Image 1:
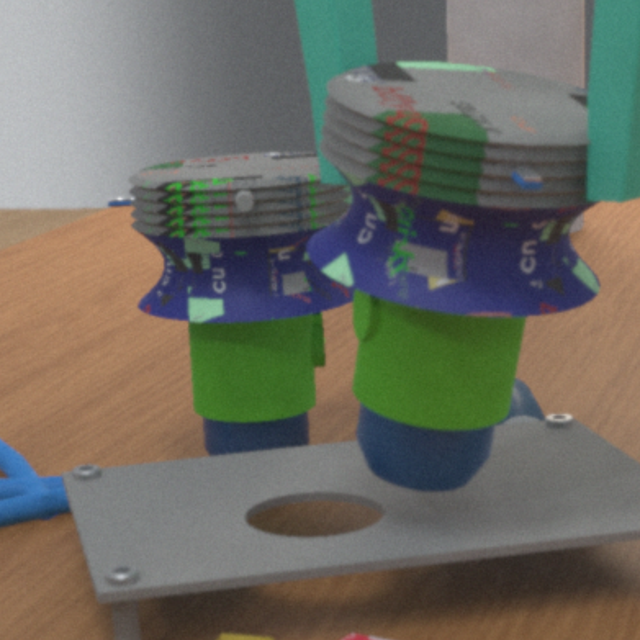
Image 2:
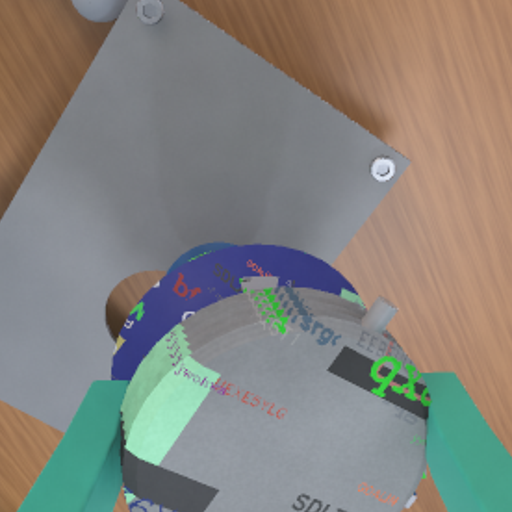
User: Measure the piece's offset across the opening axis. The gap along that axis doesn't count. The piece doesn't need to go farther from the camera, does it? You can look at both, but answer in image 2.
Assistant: Yes, it does.

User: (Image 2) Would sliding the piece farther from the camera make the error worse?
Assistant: No

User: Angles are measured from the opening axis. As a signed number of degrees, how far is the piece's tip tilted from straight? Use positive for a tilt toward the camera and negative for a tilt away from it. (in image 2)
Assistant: -3°

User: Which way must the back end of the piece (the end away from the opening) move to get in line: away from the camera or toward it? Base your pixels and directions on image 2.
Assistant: Away from the camera

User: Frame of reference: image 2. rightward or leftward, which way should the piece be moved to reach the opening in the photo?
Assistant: leftward

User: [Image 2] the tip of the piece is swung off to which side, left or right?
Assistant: left

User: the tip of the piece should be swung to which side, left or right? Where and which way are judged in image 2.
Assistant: right
